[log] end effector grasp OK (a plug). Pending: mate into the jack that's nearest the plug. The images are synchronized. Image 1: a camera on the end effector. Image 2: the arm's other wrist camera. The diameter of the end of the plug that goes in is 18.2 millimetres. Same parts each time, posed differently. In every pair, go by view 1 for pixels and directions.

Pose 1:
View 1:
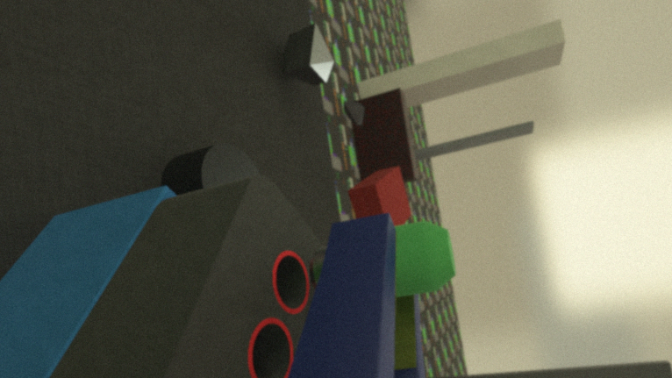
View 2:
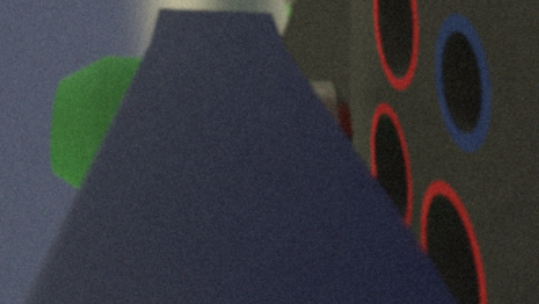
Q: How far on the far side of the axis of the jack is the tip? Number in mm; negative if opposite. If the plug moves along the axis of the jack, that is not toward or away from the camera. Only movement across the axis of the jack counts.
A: 6.1

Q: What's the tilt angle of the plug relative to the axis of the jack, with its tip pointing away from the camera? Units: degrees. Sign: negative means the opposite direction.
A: -6.0
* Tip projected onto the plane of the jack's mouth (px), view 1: (301, 277)

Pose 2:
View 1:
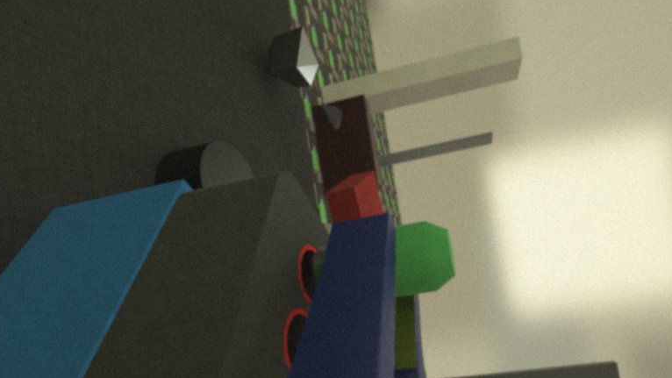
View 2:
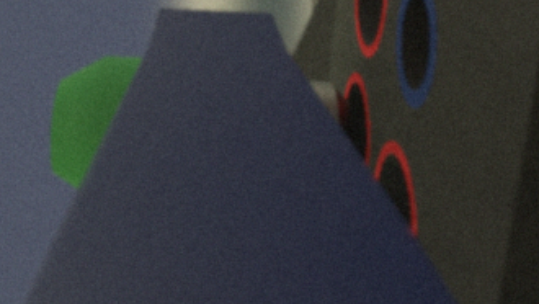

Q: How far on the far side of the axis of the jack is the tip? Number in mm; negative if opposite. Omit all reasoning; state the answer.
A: 0.0

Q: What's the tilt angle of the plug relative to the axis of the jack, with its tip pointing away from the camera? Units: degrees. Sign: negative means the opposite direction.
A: 0.0
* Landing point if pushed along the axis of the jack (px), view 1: (312, 275)

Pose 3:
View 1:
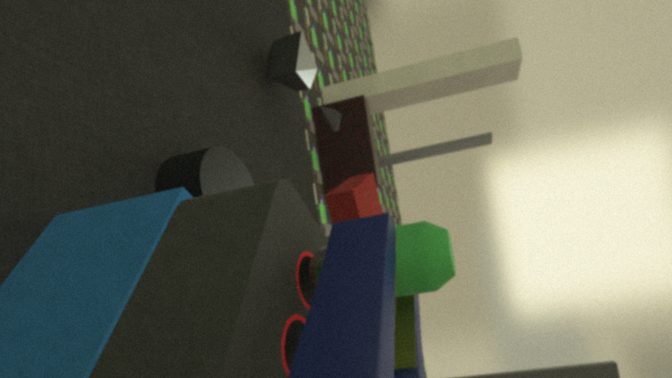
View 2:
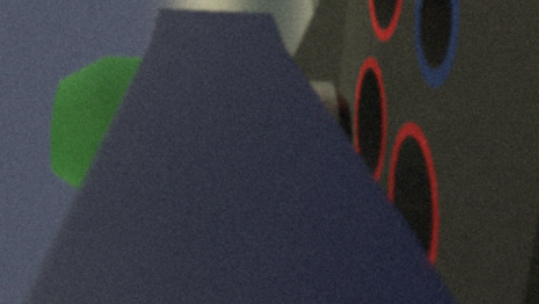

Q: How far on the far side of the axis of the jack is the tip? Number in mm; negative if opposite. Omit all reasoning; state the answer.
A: -2.2

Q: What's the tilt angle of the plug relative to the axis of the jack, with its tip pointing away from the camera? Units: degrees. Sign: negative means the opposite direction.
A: 0.0
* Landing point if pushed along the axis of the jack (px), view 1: (307, 276)
